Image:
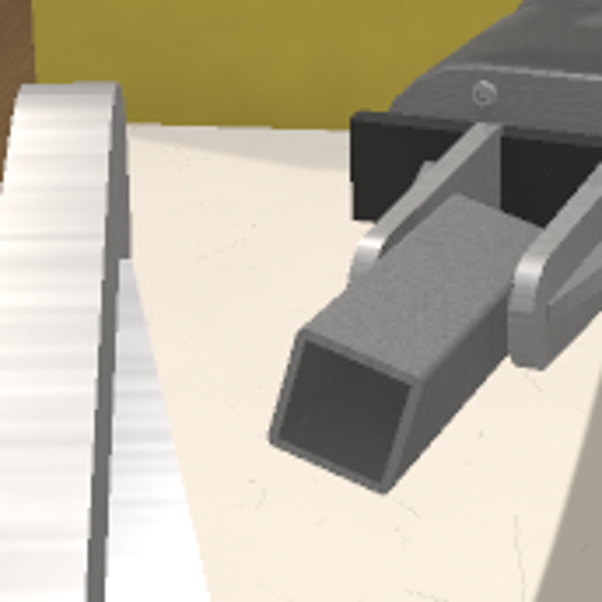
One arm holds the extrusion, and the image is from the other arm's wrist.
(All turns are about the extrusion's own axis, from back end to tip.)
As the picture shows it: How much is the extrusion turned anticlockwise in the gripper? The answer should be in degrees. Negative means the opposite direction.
-16.2
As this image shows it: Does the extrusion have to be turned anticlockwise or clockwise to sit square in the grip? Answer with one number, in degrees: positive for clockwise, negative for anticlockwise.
-16.2
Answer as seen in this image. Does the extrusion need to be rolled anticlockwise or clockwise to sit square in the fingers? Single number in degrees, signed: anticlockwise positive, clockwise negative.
16.2
